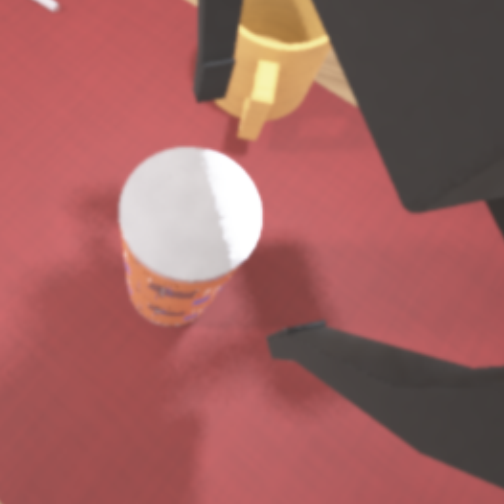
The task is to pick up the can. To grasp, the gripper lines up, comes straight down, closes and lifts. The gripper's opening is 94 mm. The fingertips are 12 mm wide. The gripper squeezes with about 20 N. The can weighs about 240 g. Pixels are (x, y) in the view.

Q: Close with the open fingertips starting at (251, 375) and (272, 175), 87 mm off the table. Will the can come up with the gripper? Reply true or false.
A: false
